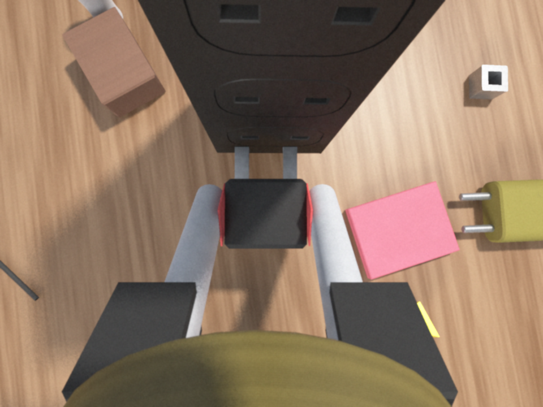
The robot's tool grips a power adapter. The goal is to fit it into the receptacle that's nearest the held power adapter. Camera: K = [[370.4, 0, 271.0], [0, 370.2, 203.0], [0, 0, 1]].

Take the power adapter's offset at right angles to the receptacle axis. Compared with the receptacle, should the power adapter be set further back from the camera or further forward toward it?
Further forward

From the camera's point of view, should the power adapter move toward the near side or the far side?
Toward the near side.

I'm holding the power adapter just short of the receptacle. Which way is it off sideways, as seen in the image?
Left.

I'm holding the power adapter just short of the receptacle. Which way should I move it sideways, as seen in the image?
Right.
